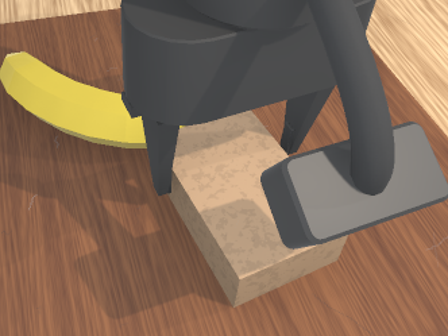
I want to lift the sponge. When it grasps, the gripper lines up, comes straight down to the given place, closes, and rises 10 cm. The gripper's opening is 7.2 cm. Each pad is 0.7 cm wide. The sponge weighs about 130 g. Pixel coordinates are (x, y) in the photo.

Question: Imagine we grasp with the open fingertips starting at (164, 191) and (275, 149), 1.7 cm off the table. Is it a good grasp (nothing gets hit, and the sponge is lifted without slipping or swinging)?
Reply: Yes.
